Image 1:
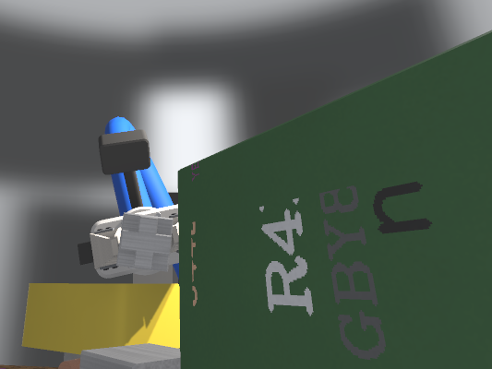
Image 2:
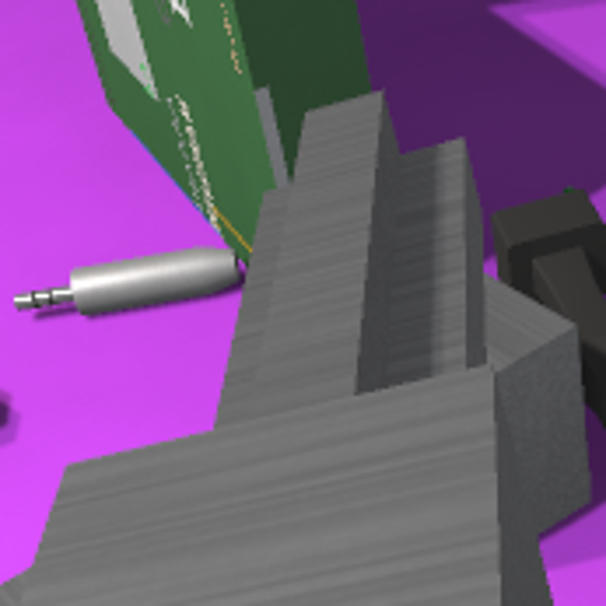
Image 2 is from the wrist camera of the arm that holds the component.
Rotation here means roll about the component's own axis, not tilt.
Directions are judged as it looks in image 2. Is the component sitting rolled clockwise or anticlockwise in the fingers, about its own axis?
Anticlockwise
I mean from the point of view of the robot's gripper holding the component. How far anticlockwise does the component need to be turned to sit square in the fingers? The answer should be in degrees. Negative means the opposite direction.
-18
